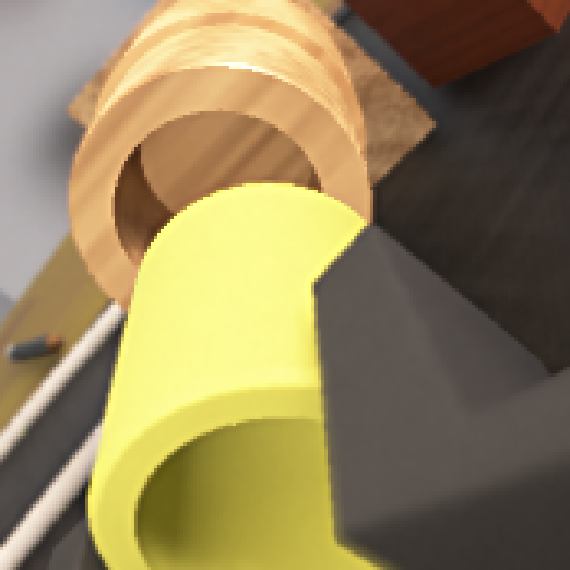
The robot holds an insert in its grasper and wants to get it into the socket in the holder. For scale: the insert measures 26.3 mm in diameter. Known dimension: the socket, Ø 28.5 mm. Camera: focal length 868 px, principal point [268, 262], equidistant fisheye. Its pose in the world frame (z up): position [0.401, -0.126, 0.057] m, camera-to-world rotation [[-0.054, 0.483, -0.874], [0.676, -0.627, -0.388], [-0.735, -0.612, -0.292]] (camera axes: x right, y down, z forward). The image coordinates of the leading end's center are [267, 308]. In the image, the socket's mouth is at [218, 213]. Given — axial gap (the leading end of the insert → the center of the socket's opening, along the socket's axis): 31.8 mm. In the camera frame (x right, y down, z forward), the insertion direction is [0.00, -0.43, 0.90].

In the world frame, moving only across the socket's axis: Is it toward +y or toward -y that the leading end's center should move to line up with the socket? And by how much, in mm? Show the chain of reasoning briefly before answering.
Move to the right ≈ -6.3 mm, along [-0.05, 0.61, -0.79]
Move away from the viewer ≈ 3.5 mm, along [0.06, -0.79, -0.62]
y: -6.3 × 0.61 + 3.5 × -0.79 = -6.6 mm
=> -y, 6.6 mm

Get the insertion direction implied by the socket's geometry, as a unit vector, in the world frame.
[-1.00, -0.08, 0.00]

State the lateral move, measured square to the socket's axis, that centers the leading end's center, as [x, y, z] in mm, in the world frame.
[0.5, -6.6, 2.8]

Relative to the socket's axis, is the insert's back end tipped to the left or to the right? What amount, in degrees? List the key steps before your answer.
Leading end at [267, 308]
30 mm back along its center line: [277, 520]
If it were straight, that would be at [266, 516]
The difference has a component of 12.2 px to the right
At about 14.4 px/mm, that's 12.2 / 14.4 = 0.8 mm
Its back end leans asin(0.8 / 30) = 2° that way, so its leading end points to the left
=> Right, 2°

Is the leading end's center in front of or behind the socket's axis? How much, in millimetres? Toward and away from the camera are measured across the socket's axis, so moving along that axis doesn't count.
In front, 3.5 mm

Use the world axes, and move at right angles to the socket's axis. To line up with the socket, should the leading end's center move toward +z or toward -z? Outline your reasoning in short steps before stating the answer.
Move to the right ≈ -6.3 mm, along [-0.05, 0.61, -0.79]
Move away from the viewer ≈ 3.5 mm, along [0.06, -0.79, -0.62]
z: -6.3 × -0.79 + 3.5 × -0.62 = 2.8 mm
=> +z
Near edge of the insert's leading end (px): [279, 184]
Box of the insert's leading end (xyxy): [134, 184, 398, 415]
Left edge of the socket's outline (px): [113, 205]
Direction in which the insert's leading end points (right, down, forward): [-0.03, -0.45, 0.89]
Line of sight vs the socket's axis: 23°
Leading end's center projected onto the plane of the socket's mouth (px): [267, 192]
